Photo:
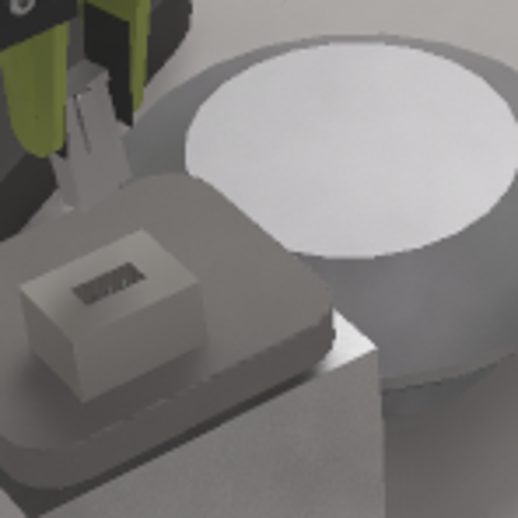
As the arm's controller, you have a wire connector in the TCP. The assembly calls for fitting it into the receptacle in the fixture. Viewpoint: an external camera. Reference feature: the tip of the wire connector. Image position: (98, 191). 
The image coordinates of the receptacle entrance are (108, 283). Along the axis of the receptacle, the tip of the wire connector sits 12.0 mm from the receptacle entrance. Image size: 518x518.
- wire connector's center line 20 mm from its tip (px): (73, 103)
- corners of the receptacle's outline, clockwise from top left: (69, 289), (129, 261), (146, 277), (86, 306)
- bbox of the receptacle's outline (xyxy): [69, 261, 146, 306]
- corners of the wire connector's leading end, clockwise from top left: (64, 204), (111, 167), (132, 177), (84, 215)
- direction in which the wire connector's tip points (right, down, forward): [0.18, 0.71, 0.68]
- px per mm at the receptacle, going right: 5.6
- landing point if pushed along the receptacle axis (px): (107, 243)

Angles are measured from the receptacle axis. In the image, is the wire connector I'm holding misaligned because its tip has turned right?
Yes

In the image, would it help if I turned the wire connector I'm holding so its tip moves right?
No

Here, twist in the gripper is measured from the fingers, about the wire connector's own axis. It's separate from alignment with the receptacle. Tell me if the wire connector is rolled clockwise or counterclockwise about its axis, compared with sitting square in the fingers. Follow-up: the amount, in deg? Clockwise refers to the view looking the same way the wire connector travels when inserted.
0°

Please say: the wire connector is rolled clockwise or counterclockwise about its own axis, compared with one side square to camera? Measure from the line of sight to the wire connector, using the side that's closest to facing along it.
counterclockwise

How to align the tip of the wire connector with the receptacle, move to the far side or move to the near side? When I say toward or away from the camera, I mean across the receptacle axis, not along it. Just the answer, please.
near side

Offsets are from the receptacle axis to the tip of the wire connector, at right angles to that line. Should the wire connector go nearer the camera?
Yes
